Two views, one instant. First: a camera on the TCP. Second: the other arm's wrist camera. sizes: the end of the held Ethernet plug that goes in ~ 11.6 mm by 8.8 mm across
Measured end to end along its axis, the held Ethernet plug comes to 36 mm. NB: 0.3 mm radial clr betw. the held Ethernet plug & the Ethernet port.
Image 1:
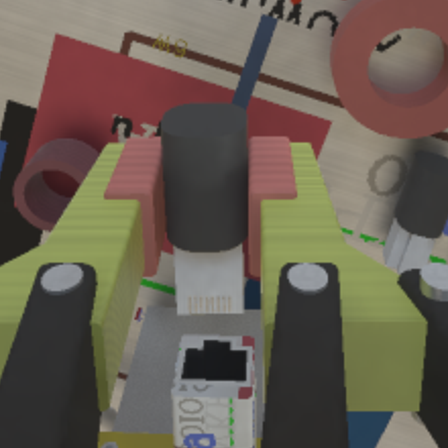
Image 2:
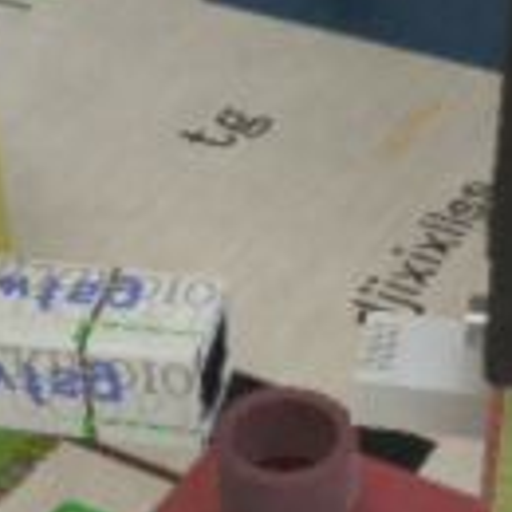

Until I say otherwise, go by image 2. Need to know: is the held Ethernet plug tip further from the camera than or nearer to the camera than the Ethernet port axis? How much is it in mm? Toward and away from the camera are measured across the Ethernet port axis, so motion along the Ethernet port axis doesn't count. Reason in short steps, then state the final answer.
Image 2: tip at (358, 366), Ethernet port at (213, 364)
Image 1: tip at (211, 301), Ethernet port at (215, 364)
Let g be the gap along the axis, d the offset away from image 2's camera, and s the offset downward in image 2
s ≈ -1.6 mm
In image 2 it looks 15.8 mm out along the axis: 0.98 g + 0.21 d = 15.8
In image 1 it looks -0.3 mm across the axis (right is positive): -0.67 d + 0.74 s = -0.3
Solving: g = 16.4 mm, d = -1.3 mm
Answer: 1.3 mm nearer

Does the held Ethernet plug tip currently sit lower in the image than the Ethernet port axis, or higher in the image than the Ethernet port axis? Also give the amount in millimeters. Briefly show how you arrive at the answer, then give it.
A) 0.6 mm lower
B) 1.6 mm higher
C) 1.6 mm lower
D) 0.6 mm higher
Tip at (358, 366), Ethernet port at (213, 364)
Gap along the axis ≈ 16.4 mm
Pushed straight in, it lands at (213, 350)
Its miss has a component of 14.6 px toward the top of the picture
Scale that way ≈ 8.89 px/mm
Offset = 14.6 / 8.89 = 1.6 mm
Answer: B
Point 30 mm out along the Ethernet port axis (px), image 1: (211, 229)
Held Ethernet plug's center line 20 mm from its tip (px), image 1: (207, 203)
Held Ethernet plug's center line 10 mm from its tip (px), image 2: (448, 376)
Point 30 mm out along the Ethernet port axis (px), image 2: (479, 394)
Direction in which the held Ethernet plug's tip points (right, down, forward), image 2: [-0.99, -0.12, 0.12]
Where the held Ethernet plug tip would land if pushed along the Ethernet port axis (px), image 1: (213, 374)

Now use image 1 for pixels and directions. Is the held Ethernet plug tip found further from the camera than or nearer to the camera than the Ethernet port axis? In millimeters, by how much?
2.1 mm nearer

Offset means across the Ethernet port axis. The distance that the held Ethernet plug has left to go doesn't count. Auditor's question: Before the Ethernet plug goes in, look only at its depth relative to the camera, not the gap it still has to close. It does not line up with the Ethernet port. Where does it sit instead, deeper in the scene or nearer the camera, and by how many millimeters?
Nearer the camera, 2.1 mm
